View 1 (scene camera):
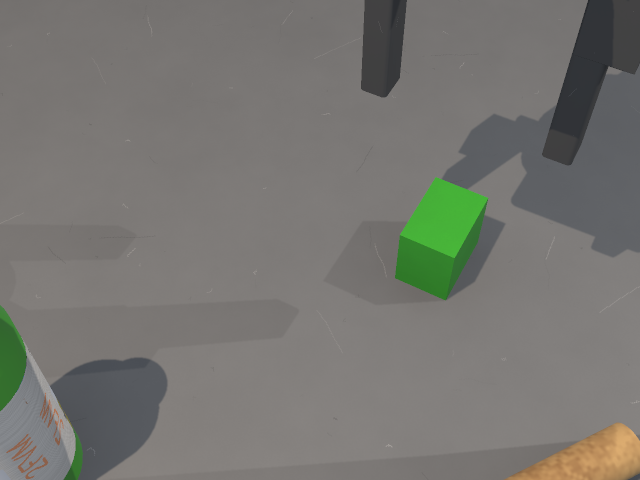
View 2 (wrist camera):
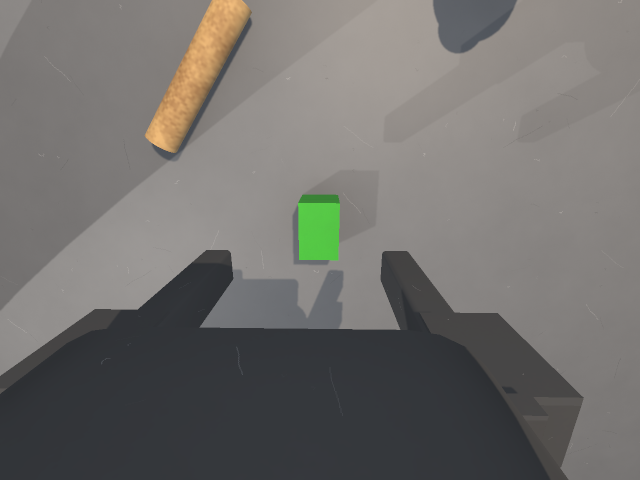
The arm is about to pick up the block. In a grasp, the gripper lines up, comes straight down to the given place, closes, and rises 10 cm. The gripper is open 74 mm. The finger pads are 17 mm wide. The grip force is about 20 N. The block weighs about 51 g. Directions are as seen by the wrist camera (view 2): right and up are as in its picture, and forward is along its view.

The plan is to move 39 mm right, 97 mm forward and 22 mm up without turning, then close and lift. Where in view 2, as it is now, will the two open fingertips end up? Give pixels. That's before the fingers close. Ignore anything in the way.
(314, 228) and (404, 228)

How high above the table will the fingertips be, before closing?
22 mm

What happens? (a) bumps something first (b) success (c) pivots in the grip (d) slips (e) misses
a

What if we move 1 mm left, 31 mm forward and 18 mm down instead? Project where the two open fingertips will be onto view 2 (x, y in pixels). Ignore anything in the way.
(246, 290) and (368, 291)

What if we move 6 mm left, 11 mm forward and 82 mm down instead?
(228, 414) and (366, 417)

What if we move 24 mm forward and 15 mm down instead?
(245, 287) and (372, 288)

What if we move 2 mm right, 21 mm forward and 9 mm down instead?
(246, 276) and (376, 277)
